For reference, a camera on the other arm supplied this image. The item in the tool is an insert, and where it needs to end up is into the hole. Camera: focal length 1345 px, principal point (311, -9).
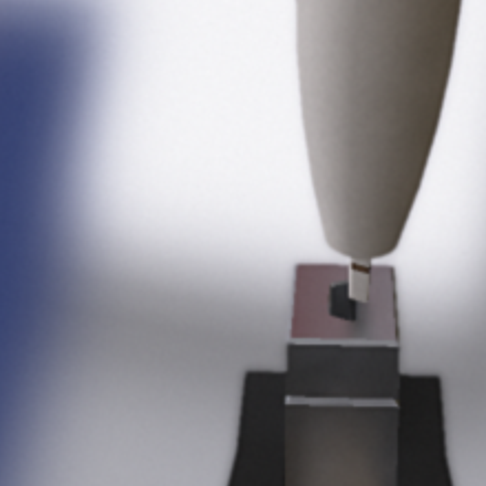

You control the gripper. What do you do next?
Tilt the insert's rear end 2° to the left and 2° further from the camera, pivoting on its tip. Move the insert 1.4 mm to the left. Then guide it straight in.
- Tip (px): (358, 283)
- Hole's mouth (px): (343, 299)
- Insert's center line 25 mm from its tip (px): (375, 42)
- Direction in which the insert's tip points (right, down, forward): [-0.05, 0.95, 0.30]
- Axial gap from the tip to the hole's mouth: 1.7 mm
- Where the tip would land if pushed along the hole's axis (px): (358, 299)
